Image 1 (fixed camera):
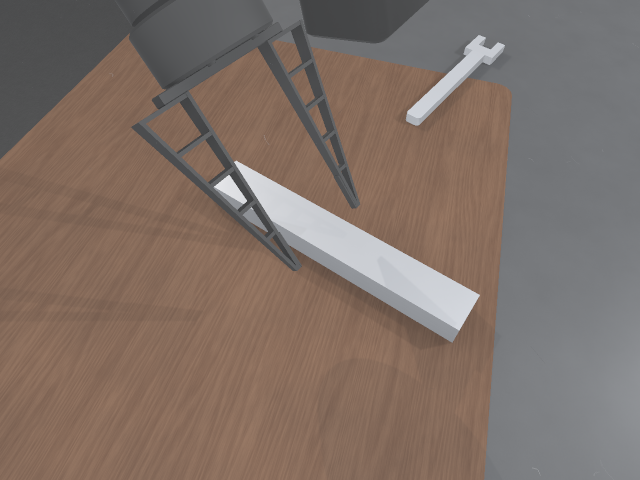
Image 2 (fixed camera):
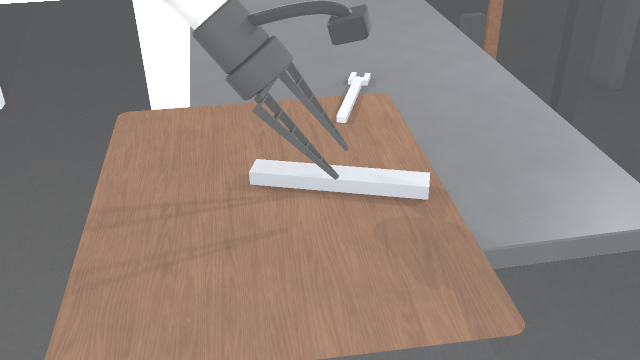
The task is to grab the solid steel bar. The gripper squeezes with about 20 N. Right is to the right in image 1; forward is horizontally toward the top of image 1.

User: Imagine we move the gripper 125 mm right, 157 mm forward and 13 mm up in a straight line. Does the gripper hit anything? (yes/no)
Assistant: no
